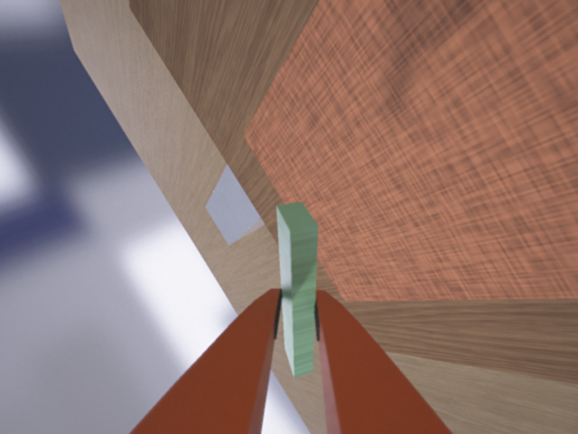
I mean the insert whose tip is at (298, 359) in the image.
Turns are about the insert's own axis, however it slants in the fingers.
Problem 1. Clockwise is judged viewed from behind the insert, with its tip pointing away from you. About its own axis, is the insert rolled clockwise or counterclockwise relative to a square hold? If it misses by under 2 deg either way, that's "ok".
counterclockwise
